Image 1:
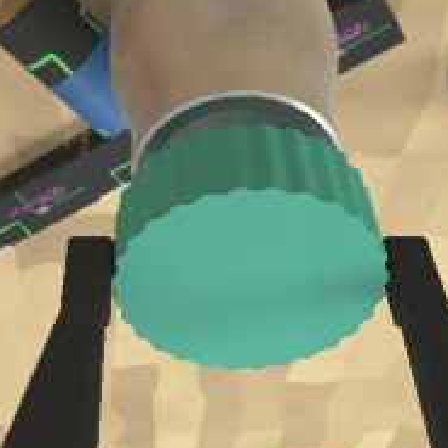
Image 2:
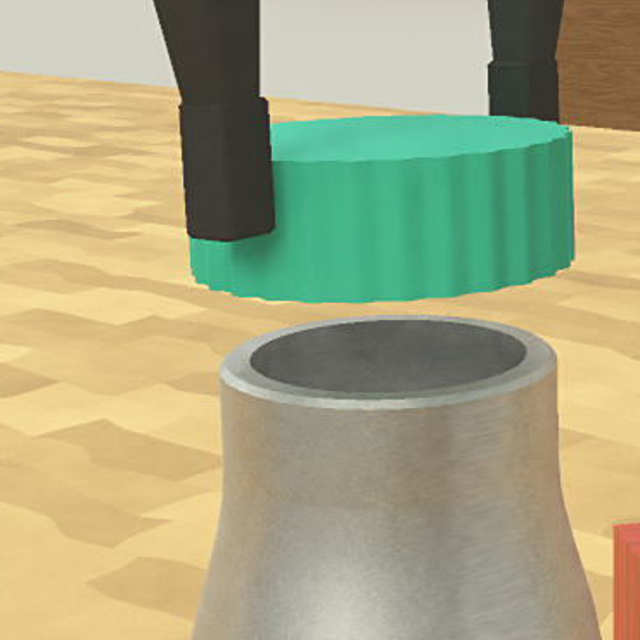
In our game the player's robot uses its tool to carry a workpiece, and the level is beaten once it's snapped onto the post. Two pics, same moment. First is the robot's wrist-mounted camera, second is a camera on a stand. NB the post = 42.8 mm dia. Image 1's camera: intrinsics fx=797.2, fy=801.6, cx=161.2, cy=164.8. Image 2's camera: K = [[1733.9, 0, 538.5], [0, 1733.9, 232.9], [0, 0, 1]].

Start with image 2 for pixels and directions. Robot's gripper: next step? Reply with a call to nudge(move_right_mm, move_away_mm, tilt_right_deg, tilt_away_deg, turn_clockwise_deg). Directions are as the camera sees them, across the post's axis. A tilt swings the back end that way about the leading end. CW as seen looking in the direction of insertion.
nudge(0.2, -0.2, 1, -1, 0)
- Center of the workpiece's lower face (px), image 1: (242, 223)
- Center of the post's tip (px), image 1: (237, 181)
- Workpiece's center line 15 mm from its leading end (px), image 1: (248, 284)
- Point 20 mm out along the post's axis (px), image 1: (246, 253)
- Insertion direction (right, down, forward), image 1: [-0.01, -0.64, 0.77]
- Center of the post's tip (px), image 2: (389, 353)
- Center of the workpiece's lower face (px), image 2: (384, 262)
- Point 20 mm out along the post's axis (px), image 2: (385, 198)
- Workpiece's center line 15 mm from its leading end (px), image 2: (379, 144)
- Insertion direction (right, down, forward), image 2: [0.01, 0.98, 0.20]
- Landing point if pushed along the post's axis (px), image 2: (387, 353)
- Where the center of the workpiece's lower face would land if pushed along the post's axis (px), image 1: (237, 182)
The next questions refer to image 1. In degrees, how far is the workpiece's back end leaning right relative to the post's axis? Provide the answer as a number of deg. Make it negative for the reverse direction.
-0.6
